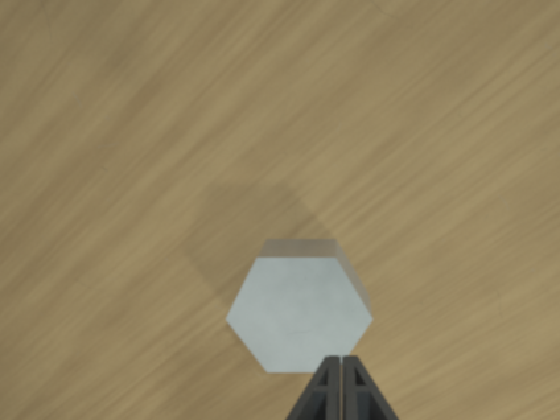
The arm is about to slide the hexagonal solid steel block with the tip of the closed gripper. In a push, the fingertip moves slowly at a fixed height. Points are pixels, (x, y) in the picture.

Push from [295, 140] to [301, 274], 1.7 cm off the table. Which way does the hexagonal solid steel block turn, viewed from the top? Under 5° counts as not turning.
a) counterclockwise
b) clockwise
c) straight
c
